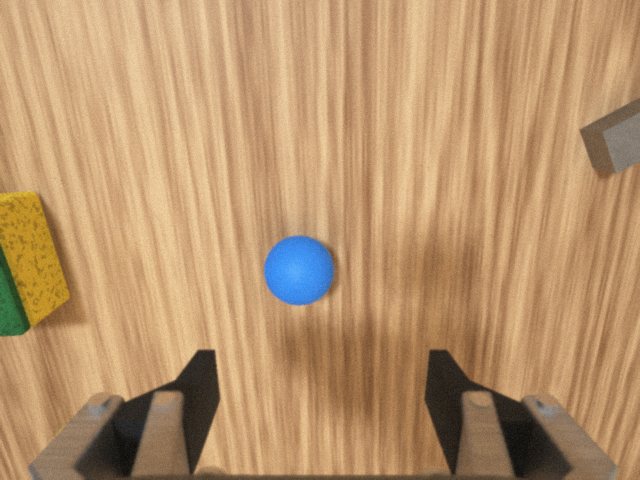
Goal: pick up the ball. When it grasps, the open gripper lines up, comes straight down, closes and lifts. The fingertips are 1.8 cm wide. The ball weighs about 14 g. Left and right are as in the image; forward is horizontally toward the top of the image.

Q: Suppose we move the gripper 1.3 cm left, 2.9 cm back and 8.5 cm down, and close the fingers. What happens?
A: A finger catches its edge, and pushes it aside.

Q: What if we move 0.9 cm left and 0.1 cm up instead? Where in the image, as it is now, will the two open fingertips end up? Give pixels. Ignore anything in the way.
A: (186, 378) and (396, 378)

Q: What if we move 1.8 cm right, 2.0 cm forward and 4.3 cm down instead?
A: (288, 256) and (450, 256)

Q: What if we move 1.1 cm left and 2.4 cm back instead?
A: (189, 439) and (384, 439)

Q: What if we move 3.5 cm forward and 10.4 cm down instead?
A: (262, 185) and (382, 185)
